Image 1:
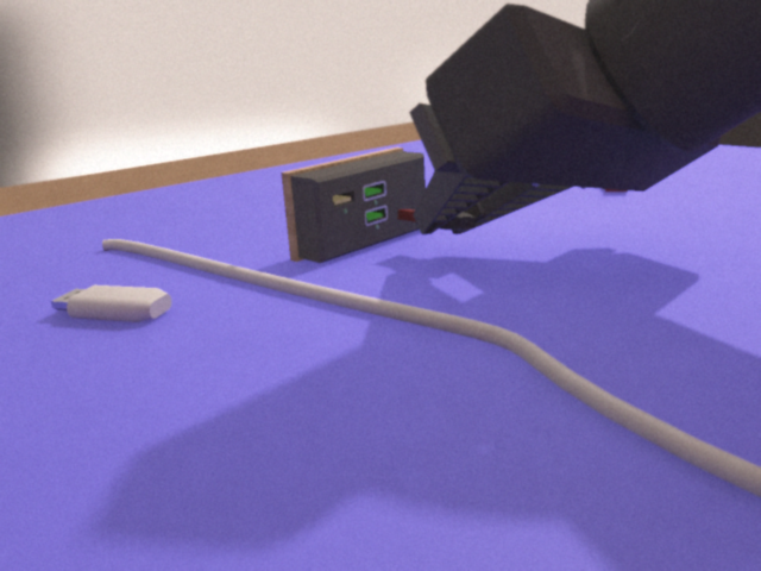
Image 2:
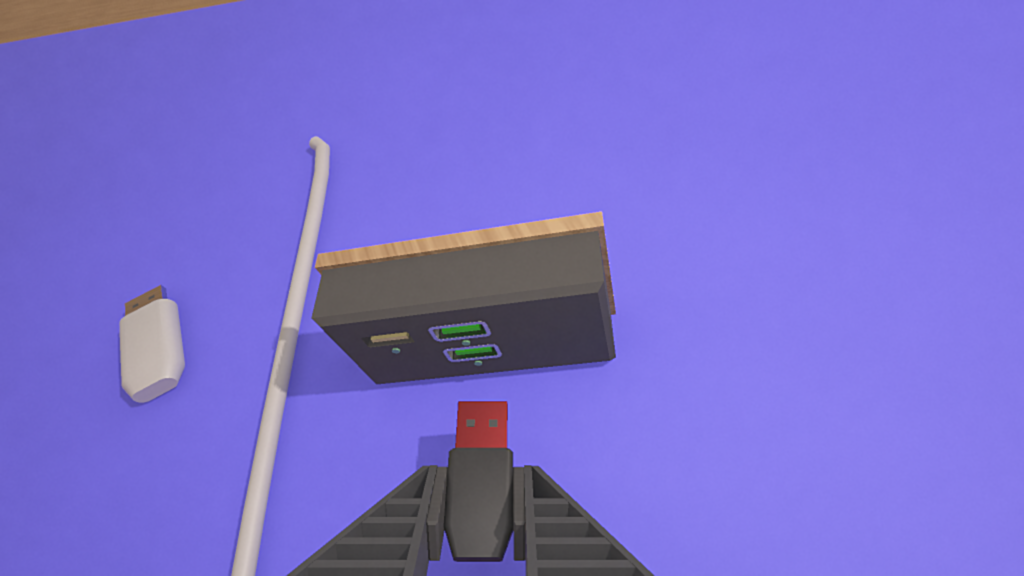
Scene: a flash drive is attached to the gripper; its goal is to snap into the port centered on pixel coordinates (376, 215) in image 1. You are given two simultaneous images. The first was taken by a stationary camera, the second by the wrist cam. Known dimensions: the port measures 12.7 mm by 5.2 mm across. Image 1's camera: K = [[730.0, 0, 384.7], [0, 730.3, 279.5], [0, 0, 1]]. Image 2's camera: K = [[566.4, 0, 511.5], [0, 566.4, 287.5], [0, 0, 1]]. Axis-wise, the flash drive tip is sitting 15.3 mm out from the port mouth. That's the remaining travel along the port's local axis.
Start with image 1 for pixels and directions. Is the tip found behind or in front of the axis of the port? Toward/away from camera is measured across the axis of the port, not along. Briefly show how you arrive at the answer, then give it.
Image 1: tip at [406, 214], port at [376, 215]
Image 2: tip at [483, 404], port at [472, 353]
Let g be the gap along the axis, d the offset away from image 1's camera, and s the offset downward in image 1
s ≈ -2.6 mm
In image 1 it looks 13.1 mm out along the axis: 0.72 g + 0.69 d = 13.1
In image 2 it looks 3.1 mm across the axis (right is positive): 1.0 d - 0.02 s = 3.1
Solving: g = 15.3 mm, d = 3.0 mm
Answer: Behind
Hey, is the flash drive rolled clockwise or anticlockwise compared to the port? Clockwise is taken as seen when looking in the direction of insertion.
Clockwise
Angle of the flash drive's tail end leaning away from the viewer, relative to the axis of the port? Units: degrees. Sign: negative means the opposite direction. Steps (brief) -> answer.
If it were straight, the flash drive would be seen about 48° from end-on
It's seen about 48° from end-on
Its tail end leans 48 - 48 = 0°
Answer: 0
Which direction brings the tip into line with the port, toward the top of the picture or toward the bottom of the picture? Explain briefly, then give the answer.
Tip at [406, 214], port at [376, 215]
Gap along the axis ≈ 15.3 mm
Pushed straight in, it lands at [381, 210]
Its miss has a component of 5.7 px toward the top of the picture
Scale that way ≈ 2.2 px/mm
Offset = 5.7 / 2.2 = 2.6 mm
Answer: Down
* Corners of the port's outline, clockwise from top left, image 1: [366, 212], [385, 207], [386, 218], [366, 224]
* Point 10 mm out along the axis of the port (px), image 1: [392, 218]
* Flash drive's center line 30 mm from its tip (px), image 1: [459, 221]
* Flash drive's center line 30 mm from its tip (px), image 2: [478, 536]
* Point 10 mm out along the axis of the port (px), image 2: [471, 388]
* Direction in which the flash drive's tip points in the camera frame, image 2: [0.00, -0.81, 0.58]
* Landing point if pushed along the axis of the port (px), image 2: [484, 348]
